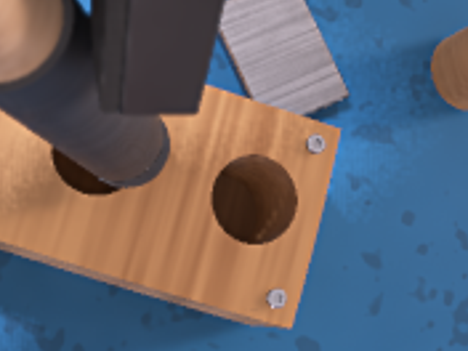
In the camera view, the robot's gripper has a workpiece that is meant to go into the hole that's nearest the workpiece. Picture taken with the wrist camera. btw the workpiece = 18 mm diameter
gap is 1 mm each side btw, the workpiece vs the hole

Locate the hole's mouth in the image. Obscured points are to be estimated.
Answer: [97, 149]
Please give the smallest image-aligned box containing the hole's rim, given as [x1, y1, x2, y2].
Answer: [51, 105, 142, 195]
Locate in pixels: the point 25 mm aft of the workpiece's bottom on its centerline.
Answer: [103, 120]
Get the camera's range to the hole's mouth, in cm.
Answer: 18.3 cm
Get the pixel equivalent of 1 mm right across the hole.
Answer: 4.6
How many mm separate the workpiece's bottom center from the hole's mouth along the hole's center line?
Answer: Hard to tell when looking along the axis: roughly 1 to 20 mm. A look from the side would settle it.
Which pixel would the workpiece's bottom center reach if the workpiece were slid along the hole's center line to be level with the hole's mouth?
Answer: [125, 151]
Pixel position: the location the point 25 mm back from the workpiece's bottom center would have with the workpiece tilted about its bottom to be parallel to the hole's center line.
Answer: [147, 122]
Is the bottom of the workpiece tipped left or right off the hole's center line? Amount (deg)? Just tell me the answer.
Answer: 19° right
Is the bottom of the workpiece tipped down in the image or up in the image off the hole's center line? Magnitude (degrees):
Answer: 1° down
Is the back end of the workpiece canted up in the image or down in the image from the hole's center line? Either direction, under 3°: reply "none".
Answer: none
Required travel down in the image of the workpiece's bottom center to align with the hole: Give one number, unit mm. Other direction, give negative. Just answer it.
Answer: -0.4
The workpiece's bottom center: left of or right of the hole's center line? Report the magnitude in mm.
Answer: 6.1 mm right
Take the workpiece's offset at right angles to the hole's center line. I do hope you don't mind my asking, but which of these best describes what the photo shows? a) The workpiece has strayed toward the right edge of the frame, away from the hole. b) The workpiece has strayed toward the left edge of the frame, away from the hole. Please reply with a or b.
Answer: a
